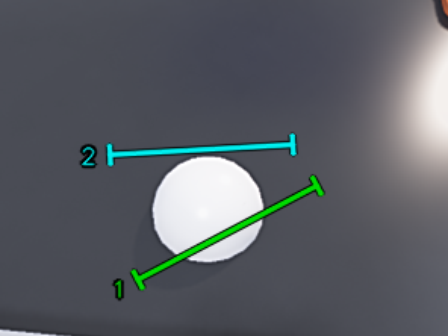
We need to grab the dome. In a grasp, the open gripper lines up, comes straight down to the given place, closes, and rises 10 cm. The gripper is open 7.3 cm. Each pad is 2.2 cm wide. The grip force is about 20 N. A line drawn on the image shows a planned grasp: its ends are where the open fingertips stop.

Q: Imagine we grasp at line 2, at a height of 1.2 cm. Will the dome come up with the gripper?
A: No.
